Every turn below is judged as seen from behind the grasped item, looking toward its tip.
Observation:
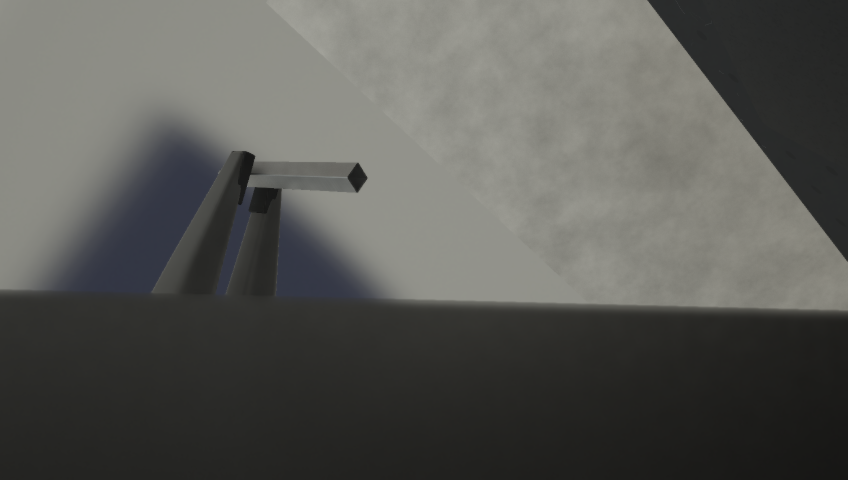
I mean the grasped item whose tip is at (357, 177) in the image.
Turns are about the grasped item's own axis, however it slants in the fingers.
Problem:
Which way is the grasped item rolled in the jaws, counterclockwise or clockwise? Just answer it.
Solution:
counterclockwise
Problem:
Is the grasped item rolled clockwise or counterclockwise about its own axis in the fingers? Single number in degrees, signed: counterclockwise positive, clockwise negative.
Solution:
+26
